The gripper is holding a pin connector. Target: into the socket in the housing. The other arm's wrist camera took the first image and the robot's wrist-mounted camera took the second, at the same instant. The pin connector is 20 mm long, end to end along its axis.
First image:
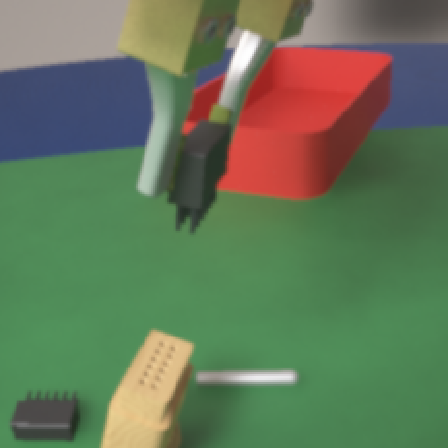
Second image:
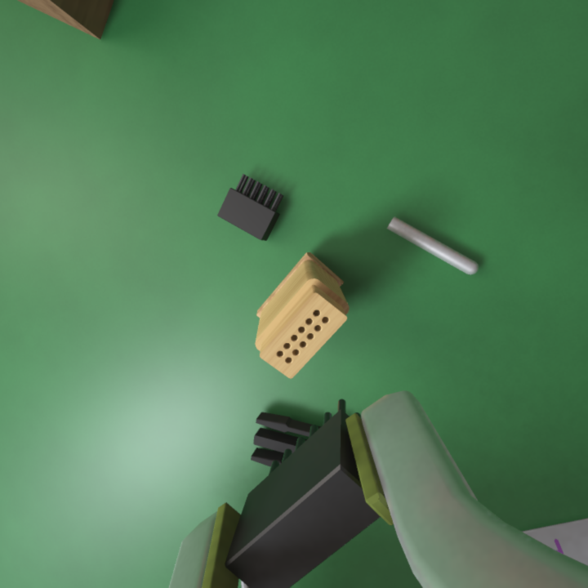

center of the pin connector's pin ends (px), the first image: (196, 214)
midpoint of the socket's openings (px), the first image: (159, 364)
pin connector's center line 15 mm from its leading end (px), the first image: (200, 158)
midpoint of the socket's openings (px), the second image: (302, 337)
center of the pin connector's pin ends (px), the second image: (315, 440)
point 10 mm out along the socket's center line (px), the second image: (304, 352)
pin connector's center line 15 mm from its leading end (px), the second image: (306, 506)
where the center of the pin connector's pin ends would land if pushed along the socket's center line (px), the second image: (303, 330)
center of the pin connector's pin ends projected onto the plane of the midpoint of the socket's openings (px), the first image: (156, 359)
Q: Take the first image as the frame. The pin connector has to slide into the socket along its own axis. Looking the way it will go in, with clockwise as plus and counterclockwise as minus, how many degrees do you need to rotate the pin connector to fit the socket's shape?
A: -2°
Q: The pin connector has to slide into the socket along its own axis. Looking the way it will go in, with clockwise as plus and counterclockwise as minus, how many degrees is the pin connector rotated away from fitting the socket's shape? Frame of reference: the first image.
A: +2°
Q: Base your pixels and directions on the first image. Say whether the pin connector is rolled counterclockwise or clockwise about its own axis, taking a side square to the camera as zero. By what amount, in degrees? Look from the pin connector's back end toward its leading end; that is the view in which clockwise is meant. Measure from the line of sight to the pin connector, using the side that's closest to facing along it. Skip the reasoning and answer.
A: 16° clockwise
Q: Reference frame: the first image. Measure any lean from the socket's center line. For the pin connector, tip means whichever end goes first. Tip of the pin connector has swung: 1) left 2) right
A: 2
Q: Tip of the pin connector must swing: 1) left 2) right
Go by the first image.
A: 1
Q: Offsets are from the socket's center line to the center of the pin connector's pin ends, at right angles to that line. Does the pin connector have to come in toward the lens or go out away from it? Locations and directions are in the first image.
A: in
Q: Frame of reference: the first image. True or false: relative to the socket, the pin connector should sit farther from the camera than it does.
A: False
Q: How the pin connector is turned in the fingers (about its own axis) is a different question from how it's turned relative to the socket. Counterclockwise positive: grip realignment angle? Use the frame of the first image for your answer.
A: -9°
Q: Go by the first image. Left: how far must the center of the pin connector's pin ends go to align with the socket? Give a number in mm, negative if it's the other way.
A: -1.1
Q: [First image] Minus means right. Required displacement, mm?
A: -1.1 mm
